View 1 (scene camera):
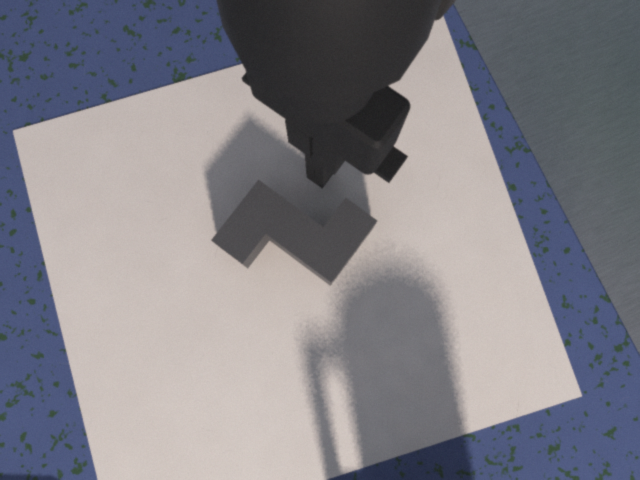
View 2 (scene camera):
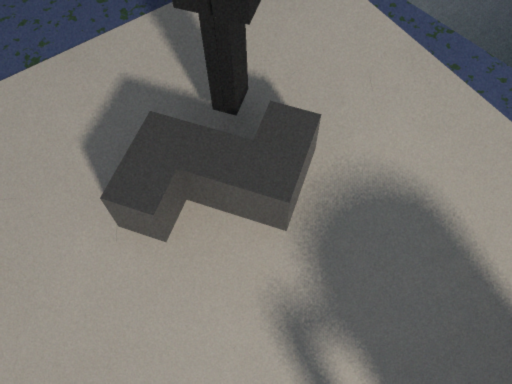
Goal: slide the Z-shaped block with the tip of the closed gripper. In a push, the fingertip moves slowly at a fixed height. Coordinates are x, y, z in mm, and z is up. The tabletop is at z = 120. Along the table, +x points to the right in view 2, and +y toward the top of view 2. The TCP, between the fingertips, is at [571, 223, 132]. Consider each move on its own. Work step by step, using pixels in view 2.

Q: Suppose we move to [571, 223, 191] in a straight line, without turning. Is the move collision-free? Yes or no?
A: Path of the gripper's tip: [230, 100] to [223, 23]
Height above the table: 12 mm to 71 mm
Nothing is in the way.
Answer: Yes

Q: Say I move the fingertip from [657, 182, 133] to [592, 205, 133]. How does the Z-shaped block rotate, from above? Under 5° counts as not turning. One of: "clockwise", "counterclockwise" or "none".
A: Center of mass: [218, 171]
Path: [382, 155] to [265, 122]
Looking along the push, its line passes 42 mm right of the center of mass.
Pushing on the right turns it counterclockwise.
Answer: counterclockwise

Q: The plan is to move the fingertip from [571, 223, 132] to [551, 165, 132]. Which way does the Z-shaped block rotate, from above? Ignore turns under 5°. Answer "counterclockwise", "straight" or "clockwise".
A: Center of mass: [218, 171]
Path: [230, 100] to [193, 183]
Looking along the push, its line passes 12 mm right of the center of mass.
Pushing on the right turns it counterclockwise.
Answer: counterclockwise
